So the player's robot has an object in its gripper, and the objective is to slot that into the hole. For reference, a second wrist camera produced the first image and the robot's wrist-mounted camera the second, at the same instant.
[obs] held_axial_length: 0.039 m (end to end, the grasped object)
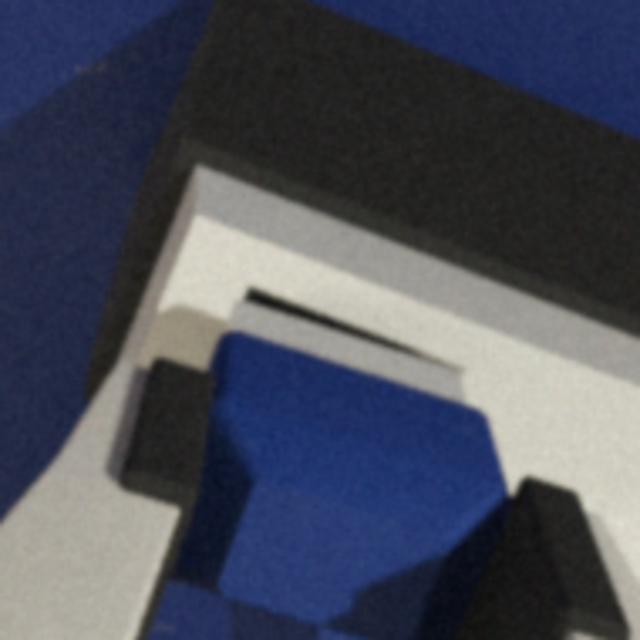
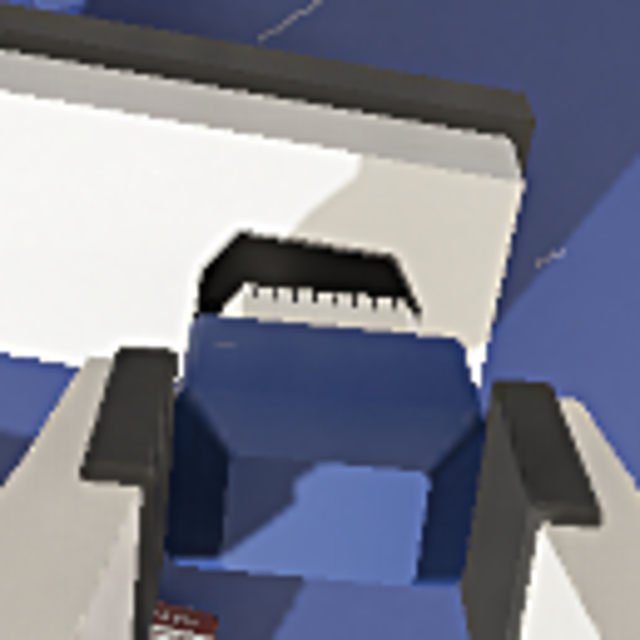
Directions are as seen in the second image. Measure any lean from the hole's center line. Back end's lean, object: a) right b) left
a
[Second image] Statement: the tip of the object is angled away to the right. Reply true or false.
false
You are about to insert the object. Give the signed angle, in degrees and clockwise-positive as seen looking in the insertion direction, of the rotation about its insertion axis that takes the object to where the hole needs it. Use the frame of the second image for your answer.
+3.8°
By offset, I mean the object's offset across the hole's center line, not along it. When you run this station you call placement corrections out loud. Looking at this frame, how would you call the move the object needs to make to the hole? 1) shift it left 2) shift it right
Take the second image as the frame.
1
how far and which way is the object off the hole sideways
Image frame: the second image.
2.0 mm right
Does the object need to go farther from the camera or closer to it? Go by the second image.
Closer to the camera, by 2.0 mm.
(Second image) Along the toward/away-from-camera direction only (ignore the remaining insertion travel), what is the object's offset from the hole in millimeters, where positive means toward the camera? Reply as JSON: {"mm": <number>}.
{"mm": -2.0}
